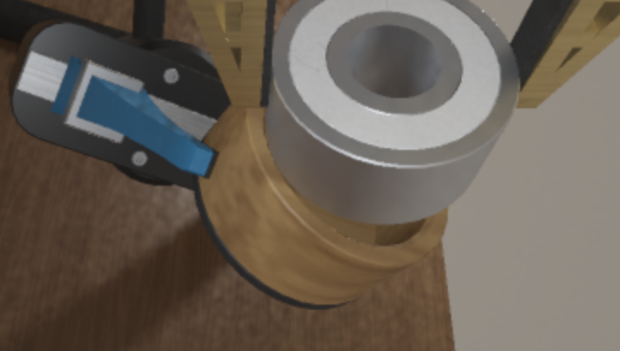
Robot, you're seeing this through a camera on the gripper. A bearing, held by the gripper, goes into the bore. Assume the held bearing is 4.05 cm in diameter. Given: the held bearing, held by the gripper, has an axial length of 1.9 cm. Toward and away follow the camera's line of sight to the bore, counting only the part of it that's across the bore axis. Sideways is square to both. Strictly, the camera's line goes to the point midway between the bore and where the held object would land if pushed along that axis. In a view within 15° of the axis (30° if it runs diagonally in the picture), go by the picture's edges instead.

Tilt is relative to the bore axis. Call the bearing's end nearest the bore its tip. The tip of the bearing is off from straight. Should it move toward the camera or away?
toward
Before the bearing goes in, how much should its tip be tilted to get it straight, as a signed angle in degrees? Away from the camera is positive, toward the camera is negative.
-24°
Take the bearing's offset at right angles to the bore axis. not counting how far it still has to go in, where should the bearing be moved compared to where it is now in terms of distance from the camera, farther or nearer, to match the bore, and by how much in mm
farther, 4.9 mm
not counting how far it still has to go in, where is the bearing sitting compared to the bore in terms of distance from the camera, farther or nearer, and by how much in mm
nearer, 4.9 mm
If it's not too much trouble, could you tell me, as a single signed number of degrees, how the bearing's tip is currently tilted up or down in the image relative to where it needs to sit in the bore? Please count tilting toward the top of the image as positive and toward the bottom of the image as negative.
-18°
